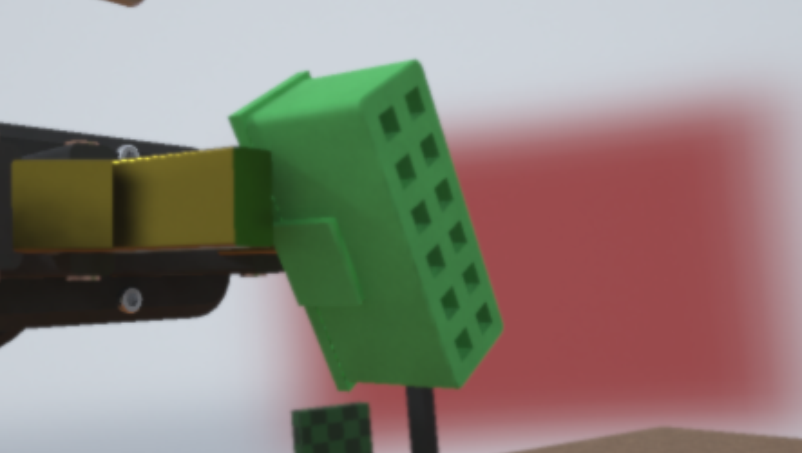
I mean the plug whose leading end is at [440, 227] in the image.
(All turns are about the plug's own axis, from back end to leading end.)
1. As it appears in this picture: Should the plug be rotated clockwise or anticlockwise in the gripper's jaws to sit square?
Clockwise

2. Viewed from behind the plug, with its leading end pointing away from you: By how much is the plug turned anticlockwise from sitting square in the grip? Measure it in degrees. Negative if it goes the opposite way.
-29.9

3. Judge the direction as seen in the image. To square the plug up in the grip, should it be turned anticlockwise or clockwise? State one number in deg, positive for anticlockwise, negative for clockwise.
-29.9

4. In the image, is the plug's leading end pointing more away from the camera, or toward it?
Toward
